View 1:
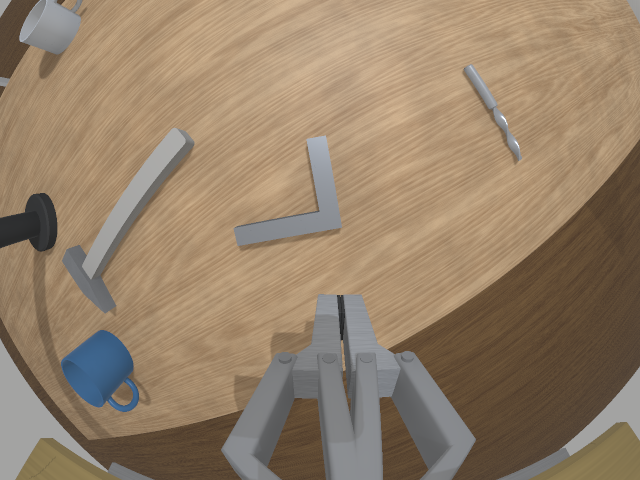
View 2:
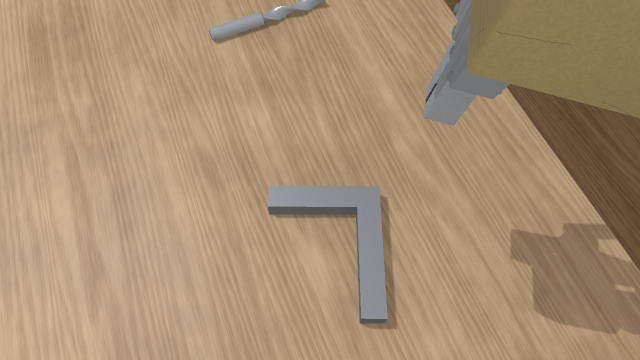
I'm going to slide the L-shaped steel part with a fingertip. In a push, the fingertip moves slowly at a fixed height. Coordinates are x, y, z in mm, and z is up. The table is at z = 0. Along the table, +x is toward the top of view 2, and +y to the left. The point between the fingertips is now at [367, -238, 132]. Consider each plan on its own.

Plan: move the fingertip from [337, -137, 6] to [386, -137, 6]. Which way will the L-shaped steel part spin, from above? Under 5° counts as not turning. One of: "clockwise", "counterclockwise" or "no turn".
clockwise

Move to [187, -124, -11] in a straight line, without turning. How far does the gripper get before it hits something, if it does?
About 214 mm

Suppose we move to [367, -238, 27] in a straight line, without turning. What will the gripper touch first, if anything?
Nothing

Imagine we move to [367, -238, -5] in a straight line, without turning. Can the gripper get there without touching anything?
No.

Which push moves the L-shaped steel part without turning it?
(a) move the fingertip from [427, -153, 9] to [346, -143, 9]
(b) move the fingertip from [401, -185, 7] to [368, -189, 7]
(b)
